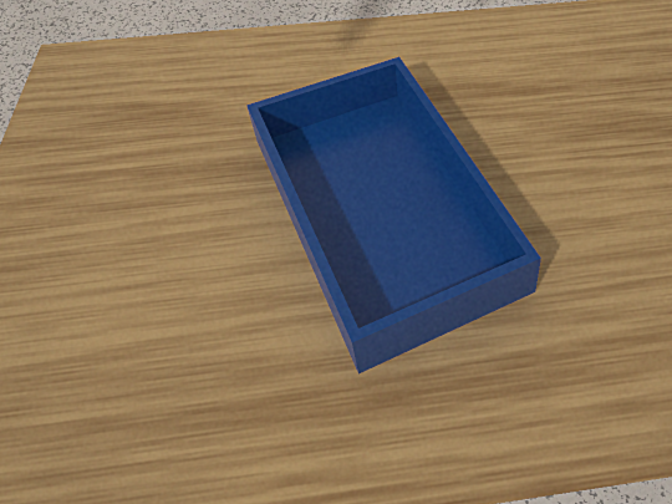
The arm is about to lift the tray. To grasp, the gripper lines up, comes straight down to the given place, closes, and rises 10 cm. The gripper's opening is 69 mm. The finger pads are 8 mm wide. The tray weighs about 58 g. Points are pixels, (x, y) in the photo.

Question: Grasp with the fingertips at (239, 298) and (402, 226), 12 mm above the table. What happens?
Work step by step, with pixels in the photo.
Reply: Way in: clear.
The fingers overlap it by 12 mm from their tips.
Width at the pads: 3 mm
Once gripped, the pads press on it head-on.
Weight: about 58 g
Center of mass: (382, 198), 43 mm horizontally from the middle of where it's gripped
The pads can hold that.
Answer: It's held firmly, and lifts cleanly.
